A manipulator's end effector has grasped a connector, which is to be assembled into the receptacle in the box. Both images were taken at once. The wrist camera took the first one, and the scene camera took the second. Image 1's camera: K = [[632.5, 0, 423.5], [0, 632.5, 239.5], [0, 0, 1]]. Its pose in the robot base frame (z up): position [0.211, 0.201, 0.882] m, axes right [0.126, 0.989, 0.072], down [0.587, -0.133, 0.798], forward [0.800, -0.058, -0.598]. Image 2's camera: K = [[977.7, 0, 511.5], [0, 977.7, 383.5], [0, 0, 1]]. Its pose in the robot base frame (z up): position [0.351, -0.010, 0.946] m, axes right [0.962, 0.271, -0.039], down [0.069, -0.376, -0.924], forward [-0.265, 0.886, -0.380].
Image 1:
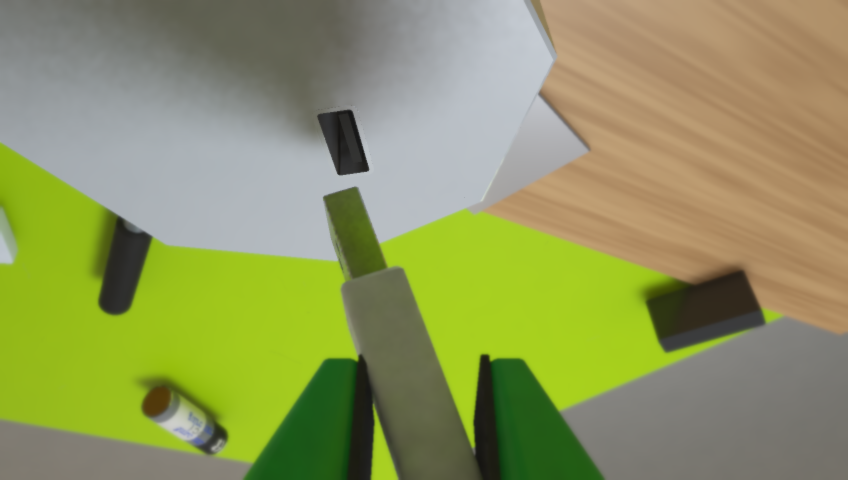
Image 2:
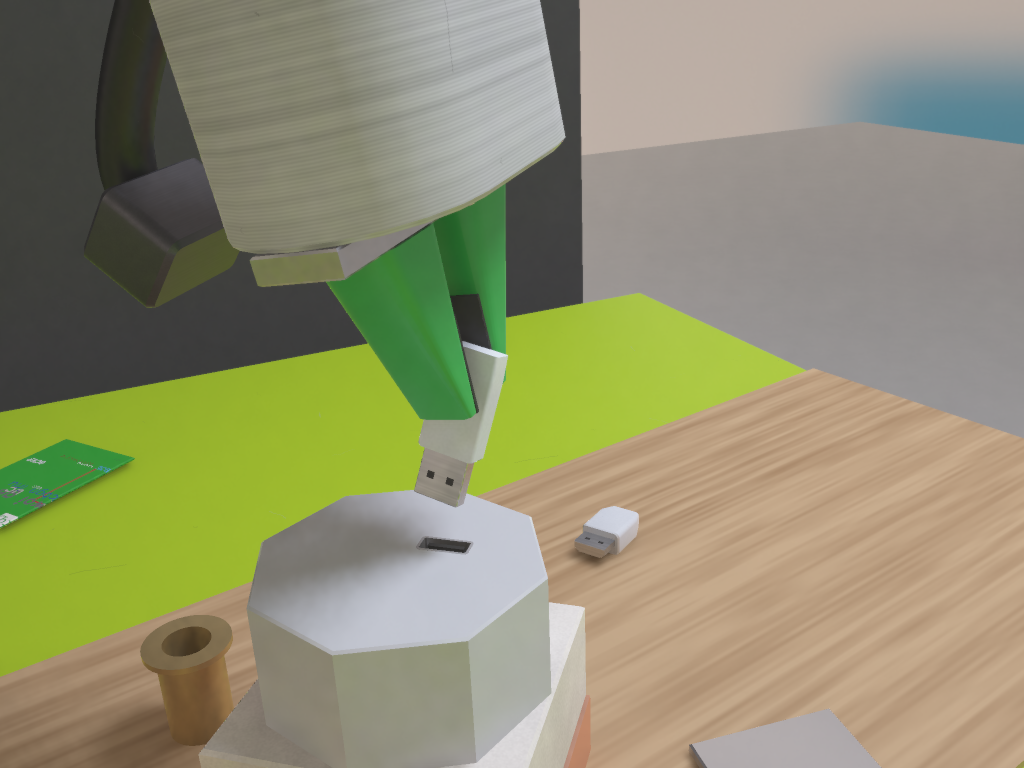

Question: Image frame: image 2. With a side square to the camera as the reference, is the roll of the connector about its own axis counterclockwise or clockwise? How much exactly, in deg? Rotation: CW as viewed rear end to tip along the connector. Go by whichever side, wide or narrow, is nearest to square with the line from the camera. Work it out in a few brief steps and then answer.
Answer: Across its tip, its midline runs from (417, 489) to (460, 506)
Square to the camera, that would run from (414, 492) to (462, 503)
So it's rolled about 22° clockwise
So: clockwise, 22 degrees
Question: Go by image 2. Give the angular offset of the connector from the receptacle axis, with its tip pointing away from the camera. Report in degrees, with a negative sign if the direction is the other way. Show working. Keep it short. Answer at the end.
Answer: If it were straight, the connector would be seen about 61° from end-on
It's seen about 71° from end-on
Its rear end leans 71 - 61 = 10° away from the camera, so its tip points toward the camera
So: -10
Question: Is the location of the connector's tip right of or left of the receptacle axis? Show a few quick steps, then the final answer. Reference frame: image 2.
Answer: Tip at (438, 498), receptacle at (444, 545)
Gap along the axis ≈ 13.3 mm
Pushed straight in, it lands at (442, 544)
Its miss has a component of 2.6 px left
Scale that way ≈ 4.01 px/mm
Offset = 2.6 / 4.01 = 0.6 mm
So: left
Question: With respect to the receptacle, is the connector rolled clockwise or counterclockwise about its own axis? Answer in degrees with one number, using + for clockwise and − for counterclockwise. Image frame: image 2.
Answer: 7
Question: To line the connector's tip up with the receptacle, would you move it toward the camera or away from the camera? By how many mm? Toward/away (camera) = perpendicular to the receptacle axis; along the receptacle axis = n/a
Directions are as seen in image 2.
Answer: toward, 0.3 mm
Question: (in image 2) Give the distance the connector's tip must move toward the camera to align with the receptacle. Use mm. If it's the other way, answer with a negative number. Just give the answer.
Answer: 0.3
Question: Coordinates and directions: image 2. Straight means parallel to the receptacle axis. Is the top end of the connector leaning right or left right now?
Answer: Right
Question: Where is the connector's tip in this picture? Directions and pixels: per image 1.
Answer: (343, 213)
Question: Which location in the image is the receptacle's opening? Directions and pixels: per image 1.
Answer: (344, 144)
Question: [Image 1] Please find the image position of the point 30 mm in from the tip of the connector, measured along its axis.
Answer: (423, 440)
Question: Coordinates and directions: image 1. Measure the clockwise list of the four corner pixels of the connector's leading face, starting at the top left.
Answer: (321, 194), (357, 184), (362, 229), (330, 238)
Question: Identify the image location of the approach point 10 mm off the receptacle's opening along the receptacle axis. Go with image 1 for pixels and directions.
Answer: (344, 197)
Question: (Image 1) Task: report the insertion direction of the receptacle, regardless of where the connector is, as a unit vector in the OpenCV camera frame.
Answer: [-0.07, -0.80, 0.60]
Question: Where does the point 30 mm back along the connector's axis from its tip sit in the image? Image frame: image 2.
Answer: (468, 382)
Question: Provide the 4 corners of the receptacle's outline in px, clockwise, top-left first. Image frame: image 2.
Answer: (424, 537), (471, 542), (465, 553), (418, 547)
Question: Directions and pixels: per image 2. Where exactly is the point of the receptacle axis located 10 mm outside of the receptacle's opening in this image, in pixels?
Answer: (442, 510)
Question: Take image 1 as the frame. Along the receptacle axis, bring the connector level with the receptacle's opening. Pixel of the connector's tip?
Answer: (343, 140)
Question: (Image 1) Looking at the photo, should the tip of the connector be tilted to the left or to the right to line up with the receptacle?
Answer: To the right.
